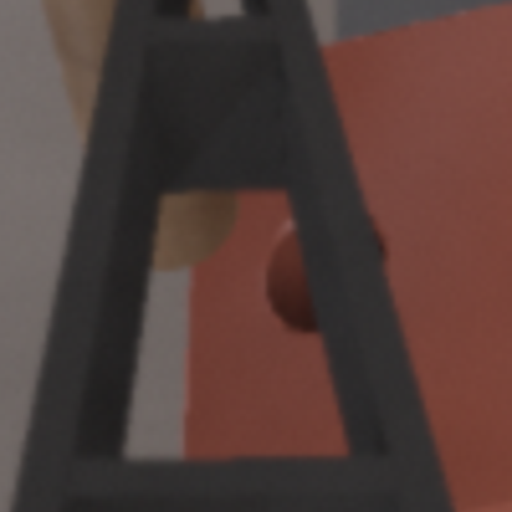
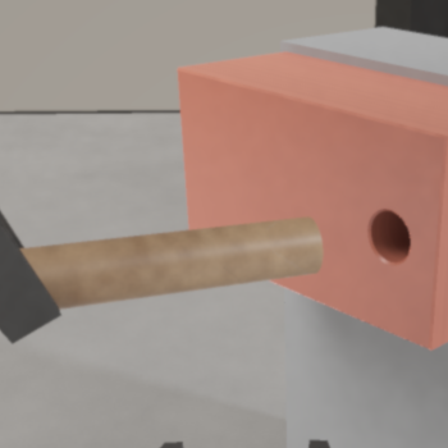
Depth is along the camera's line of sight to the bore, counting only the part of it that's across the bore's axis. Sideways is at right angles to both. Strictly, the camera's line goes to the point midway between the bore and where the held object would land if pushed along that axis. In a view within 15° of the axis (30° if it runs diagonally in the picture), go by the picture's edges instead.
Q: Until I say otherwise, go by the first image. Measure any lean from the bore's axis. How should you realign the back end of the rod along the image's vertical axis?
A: Tilt it down
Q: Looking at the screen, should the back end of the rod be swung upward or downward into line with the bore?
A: downward
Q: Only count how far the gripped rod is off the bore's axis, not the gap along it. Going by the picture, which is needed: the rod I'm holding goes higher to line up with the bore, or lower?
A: higher
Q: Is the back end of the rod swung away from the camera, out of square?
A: No
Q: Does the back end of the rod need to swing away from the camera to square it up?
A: Yes
